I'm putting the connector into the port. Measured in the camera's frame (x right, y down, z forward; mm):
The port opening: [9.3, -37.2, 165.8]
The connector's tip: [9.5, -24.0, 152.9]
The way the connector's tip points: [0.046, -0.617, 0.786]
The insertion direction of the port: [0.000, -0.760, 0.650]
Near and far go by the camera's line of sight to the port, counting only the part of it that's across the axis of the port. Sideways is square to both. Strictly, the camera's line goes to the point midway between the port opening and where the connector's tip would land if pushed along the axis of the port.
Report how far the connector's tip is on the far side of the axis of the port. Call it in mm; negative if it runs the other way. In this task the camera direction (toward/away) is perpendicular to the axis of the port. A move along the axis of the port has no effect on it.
-1.1
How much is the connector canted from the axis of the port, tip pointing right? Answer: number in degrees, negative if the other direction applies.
2
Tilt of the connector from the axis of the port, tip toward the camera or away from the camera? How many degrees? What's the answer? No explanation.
Away, 11 deg
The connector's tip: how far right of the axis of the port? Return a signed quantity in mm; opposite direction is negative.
0.3
